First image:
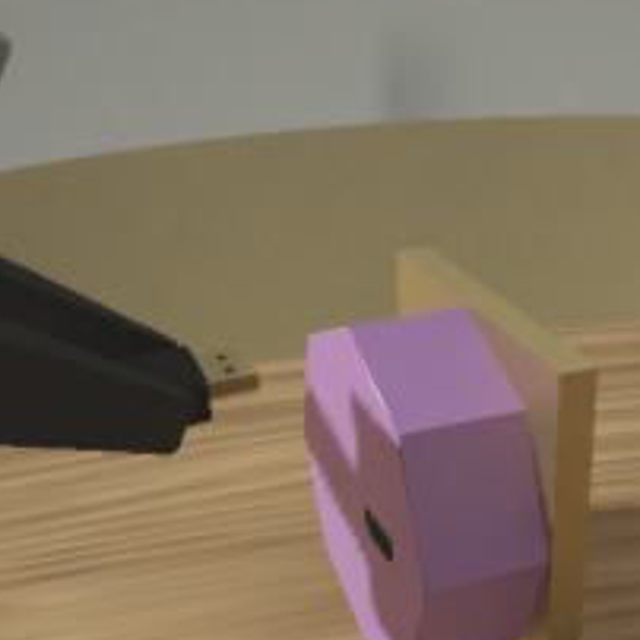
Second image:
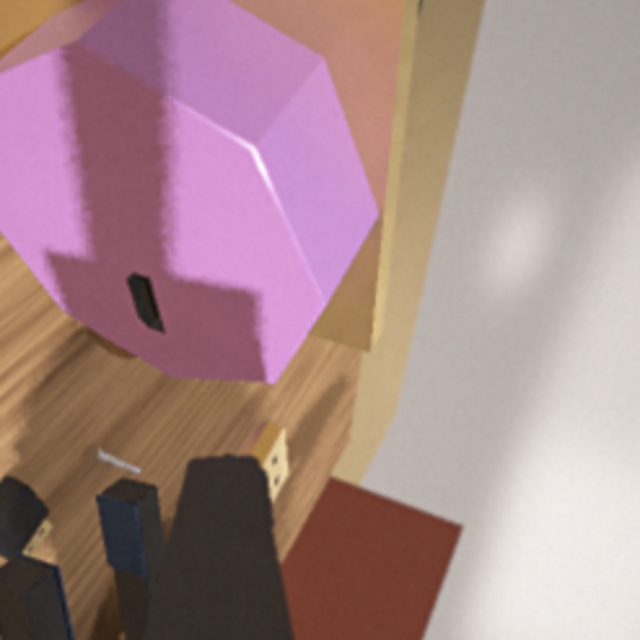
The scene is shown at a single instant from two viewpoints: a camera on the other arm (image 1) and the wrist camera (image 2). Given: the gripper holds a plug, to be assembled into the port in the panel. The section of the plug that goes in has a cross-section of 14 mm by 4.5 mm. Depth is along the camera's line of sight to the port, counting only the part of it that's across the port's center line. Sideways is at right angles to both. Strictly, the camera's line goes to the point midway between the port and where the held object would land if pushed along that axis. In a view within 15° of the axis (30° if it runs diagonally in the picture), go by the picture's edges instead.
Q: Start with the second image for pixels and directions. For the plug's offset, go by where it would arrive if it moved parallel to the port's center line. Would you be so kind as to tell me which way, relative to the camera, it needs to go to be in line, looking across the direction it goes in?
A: Away from the camera

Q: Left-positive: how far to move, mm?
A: 33.3 mm

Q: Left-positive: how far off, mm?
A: -33.3 mm

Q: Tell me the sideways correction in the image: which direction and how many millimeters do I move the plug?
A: Left, 33.3 mm
